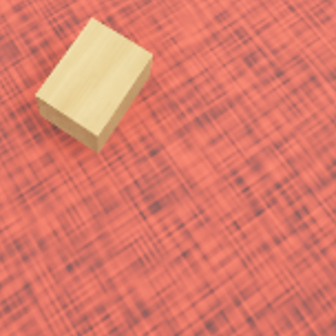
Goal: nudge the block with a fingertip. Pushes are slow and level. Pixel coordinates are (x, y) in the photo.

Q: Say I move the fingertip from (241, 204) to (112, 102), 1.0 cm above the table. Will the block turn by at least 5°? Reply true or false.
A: false
